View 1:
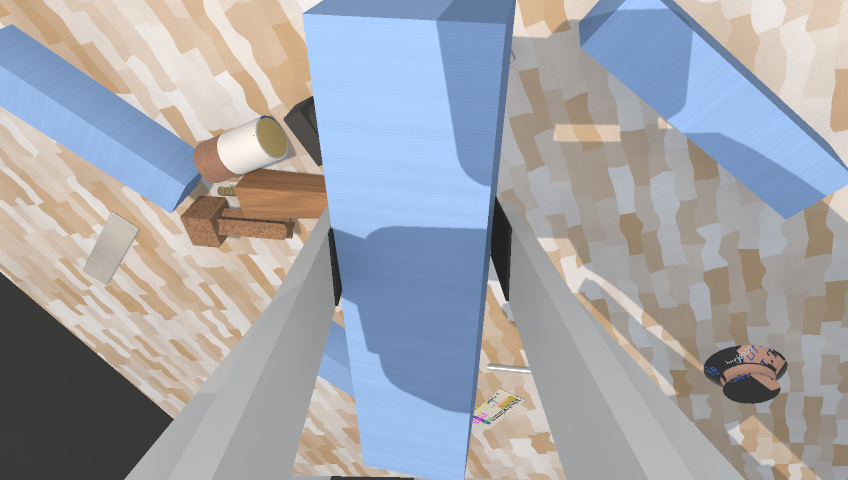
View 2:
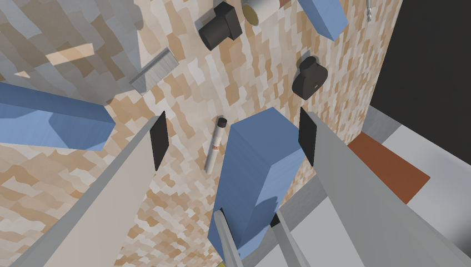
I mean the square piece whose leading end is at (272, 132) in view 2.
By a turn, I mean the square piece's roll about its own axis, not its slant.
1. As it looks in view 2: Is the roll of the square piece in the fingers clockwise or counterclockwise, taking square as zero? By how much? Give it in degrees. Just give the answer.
Counterclockwise, 13.0 deg
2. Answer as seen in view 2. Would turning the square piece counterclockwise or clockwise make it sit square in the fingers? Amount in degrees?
Clockwise, 13.0 deg
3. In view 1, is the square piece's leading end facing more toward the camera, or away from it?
Away
